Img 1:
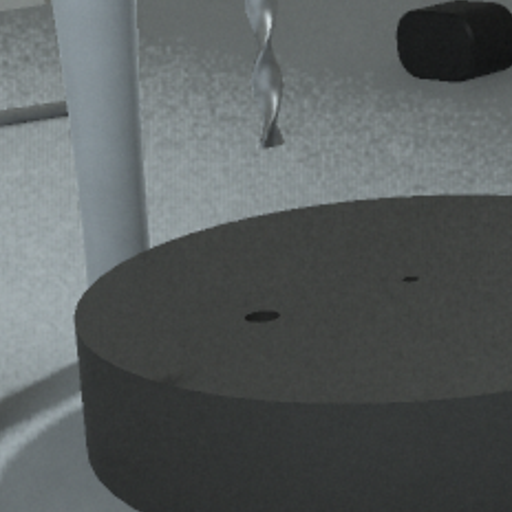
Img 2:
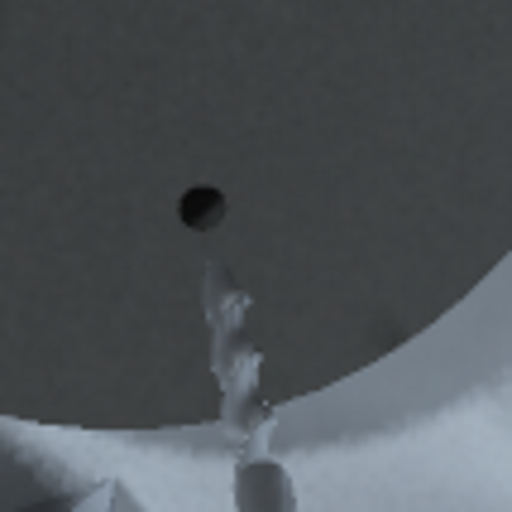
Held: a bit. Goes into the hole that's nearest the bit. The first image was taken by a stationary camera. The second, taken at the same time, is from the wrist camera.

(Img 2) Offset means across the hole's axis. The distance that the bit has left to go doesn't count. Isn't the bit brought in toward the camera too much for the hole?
Yes
